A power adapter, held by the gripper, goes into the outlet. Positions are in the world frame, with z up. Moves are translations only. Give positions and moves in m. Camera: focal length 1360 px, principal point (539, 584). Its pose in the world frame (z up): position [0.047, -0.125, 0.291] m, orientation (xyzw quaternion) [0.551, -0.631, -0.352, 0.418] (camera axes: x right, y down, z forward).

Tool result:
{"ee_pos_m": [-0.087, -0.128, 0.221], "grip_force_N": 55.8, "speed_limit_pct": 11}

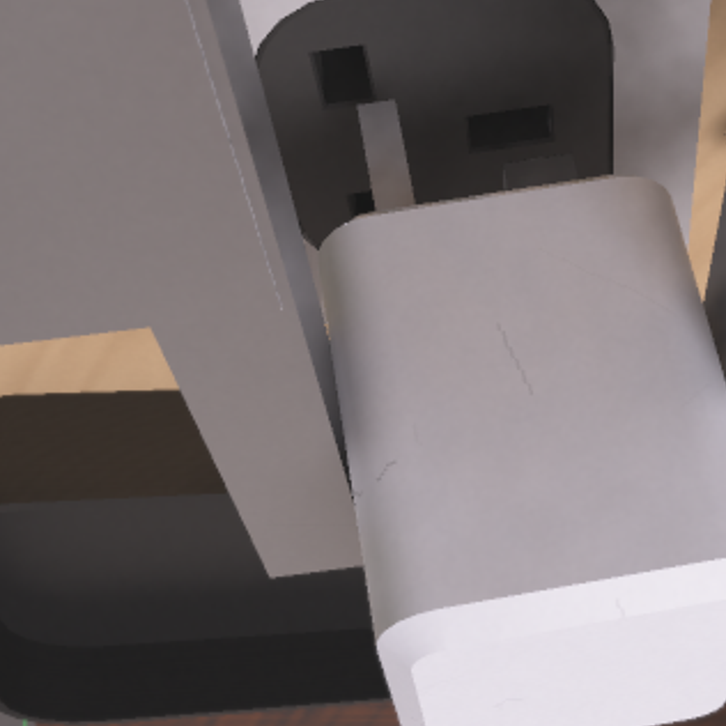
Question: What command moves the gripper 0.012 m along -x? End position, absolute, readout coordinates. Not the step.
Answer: [-0.099, -0.128, 0.221]
